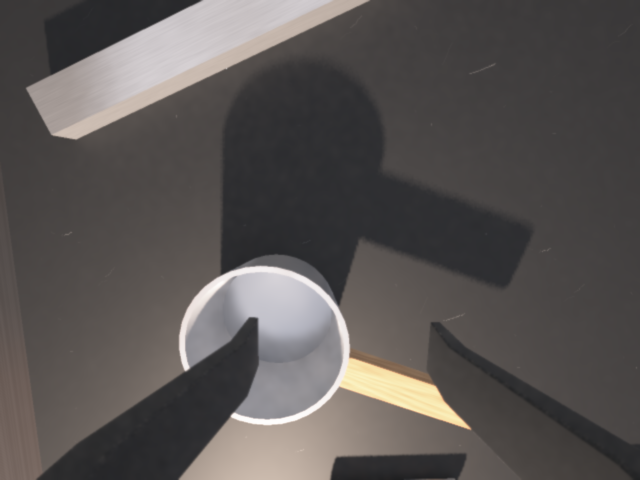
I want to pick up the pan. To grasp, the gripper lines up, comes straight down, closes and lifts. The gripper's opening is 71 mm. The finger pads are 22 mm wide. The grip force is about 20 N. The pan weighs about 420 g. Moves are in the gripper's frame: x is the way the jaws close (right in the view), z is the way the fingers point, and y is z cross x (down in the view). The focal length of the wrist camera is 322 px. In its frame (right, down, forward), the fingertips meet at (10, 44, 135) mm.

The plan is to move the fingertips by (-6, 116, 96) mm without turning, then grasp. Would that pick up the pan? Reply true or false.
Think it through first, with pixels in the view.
Open fingertips: (277, 420) and (368, 423)
Their height above the table: 34 mm
Way in: clear.
Between the pads: nothing. They close 10 mm to the side of it.
Answer: false
